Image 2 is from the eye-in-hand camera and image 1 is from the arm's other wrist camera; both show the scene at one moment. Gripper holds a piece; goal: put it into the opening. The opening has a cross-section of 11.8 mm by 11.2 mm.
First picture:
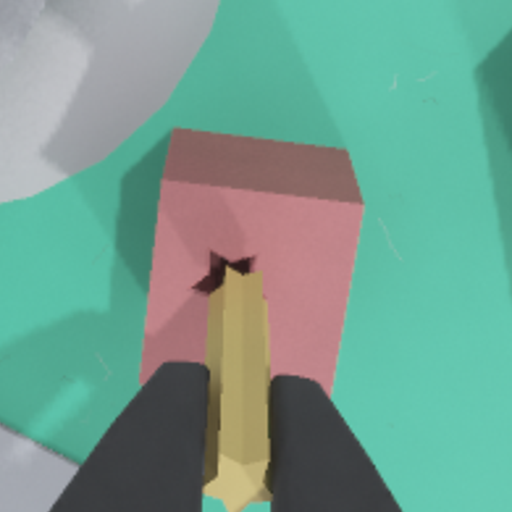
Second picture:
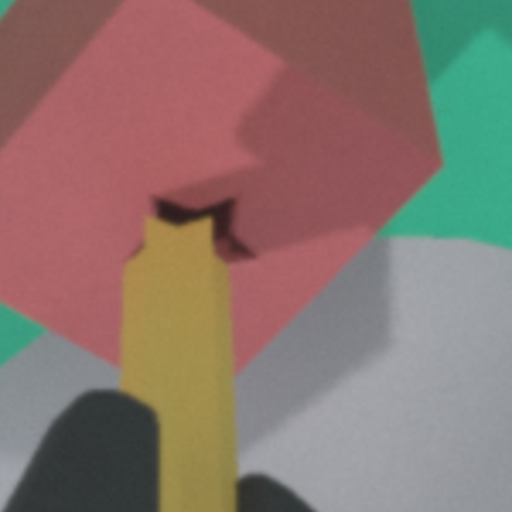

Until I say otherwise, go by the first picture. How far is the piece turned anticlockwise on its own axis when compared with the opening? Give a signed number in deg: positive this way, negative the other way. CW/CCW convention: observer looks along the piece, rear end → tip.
-1

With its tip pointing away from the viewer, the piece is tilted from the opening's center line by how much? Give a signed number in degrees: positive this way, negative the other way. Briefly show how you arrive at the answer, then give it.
If it were straight, the piece would be seen about 24° from end-on
It's seen about 25° from end-on
Its rear end leans 25 - 24 = 1° away from the viewer, so its tip points toward the viewer
So: -1
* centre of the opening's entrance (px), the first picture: [228, 282]
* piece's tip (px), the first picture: [240, 290]
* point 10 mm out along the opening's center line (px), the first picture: [227, 309]
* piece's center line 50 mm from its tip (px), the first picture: [238, 475]
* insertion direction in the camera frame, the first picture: [-0.04, -0.31, 0.95]
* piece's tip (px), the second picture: [177, 252]
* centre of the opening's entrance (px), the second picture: [194, 244]
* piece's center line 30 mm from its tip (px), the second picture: [178, 485]
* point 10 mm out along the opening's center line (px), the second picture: [194, 313]
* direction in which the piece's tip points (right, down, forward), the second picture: [-0.01, -0.54, 0.84]
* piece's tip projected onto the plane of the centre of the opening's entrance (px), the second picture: [177, 234]
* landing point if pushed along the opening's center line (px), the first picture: [240, 283]
